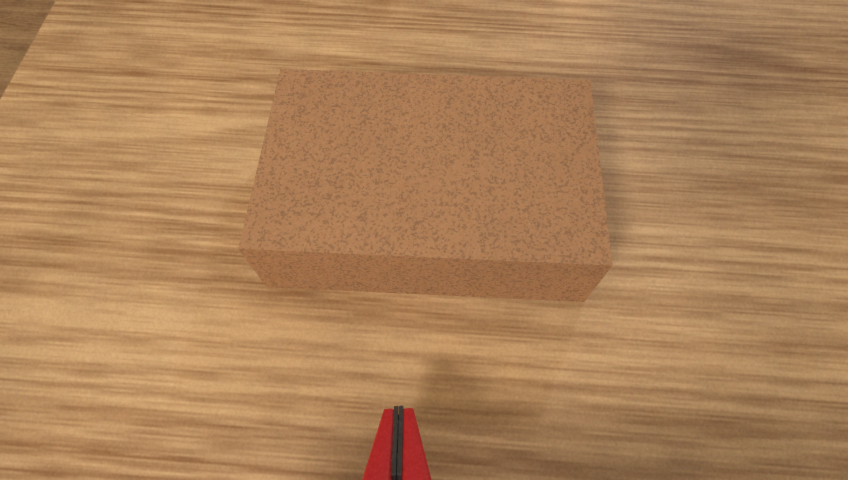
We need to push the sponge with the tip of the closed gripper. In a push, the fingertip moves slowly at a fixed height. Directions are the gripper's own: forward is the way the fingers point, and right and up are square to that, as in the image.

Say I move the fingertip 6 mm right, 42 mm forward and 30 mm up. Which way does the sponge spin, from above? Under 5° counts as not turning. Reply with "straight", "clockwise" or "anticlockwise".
straight

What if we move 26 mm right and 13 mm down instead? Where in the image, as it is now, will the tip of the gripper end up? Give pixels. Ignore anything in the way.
[508, 464]

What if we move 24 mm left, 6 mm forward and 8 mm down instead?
[305, 435]

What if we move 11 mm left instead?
[353, 429]

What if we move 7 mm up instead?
[398, 404]
